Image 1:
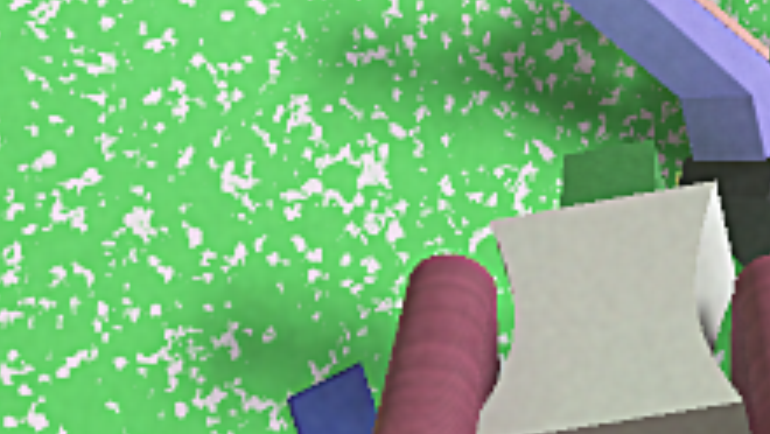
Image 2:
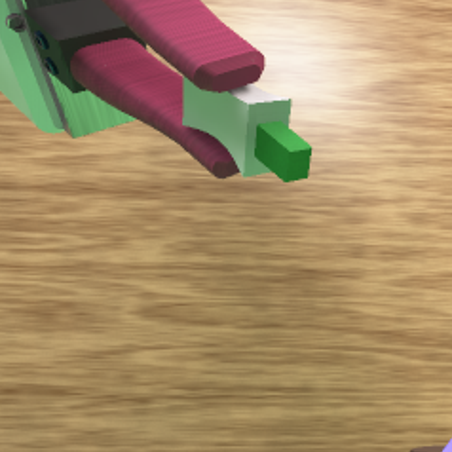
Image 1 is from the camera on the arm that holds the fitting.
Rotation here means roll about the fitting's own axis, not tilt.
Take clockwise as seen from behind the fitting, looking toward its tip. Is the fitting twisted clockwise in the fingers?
No

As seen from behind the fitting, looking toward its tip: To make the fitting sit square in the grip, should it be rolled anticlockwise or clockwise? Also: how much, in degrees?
12° clockwise
